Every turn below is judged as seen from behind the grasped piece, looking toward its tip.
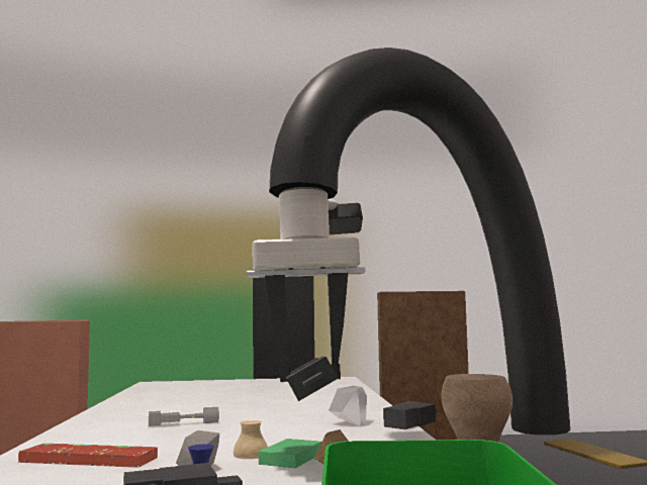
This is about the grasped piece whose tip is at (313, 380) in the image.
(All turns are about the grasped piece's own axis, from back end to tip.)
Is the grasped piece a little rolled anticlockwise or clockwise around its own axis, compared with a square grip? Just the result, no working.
Clockwise
